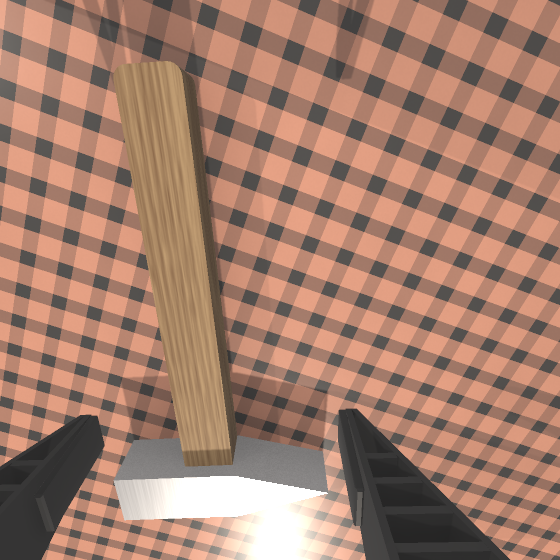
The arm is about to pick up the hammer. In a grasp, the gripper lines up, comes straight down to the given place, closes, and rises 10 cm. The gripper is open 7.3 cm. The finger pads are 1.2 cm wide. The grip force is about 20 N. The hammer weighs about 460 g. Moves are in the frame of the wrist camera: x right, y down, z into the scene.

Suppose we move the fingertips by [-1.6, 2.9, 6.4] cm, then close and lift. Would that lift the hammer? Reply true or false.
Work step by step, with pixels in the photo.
Open fingertips: [131, 437] and [283, 434]
Their height above the table: 1.7 cm
Way in: clear.
The fingers overlap it by 0.3 cm from their tips.
Width at the pads: 2.3 cm
Once gripped, the pads press on it head-on.
Weight: about 460 g
Center of mass: [205, 459], 1.9 cm horizontally from the middle of where it's gripped
The pads can hold that.
Answer: true

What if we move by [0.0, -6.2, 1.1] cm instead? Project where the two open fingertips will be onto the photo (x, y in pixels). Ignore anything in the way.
[116, 234] and [333, 227]

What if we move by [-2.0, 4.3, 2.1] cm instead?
[74, 525] and [274, 521]
